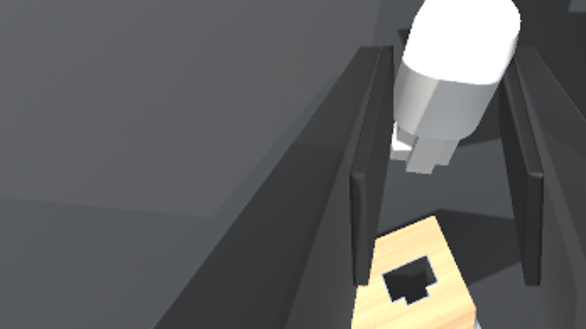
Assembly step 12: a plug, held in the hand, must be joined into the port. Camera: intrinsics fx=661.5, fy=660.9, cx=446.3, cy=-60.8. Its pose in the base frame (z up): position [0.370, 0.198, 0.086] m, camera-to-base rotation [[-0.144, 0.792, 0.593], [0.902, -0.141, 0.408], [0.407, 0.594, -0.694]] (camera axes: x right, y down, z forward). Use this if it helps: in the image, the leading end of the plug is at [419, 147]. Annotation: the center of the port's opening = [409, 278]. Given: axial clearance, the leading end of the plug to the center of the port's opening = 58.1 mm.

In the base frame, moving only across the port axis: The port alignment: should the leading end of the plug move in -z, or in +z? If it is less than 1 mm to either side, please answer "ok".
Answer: ok
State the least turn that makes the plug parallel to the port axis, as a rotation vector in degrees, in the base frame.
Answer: [1, -9, 9]
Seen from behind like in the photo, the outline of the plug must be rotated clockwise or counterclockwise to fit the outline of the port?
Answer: counterclockwise
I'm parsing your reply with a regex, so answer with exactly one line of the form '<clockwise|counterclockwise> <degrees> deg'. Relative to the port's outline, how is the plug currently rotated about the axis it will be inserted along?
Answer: clockwise 24 deg
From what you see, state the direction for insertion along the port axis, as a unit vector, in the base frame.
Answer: [0.99, 0.13, 0.00]
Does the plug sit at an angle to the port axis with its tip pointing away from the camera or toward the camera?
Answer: away
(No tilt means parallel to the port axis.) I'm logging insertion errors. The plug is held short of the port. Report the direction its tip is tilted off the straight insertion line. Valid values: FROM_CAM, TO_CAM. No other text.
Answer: FROM_CAM
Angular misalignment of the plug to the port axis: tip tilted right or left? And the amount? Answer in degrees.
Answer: left, 11°
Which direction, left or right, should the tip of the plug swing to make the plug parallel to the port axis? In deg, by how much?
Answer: right, 11°
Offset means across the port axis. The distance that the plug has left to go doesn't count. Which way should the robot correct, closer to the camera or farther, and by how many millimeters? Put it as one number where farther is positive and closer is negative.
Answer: -0.8 mm
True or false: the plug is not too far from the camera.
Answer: False
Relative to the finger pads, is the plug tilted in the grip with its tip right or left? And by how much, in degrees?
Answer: left, 13°
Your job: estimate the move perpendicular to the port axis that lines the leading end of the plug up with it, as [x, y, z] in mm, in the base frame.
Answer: [0.4, -2.9, -0.2]
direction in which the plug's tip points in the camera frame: [-0.22, 0.70, 0.68]
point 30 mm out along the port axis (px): [407, 220]
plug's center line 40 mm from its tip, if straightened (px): [417, 8]
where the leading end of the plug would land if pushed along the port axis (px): [420, 274]
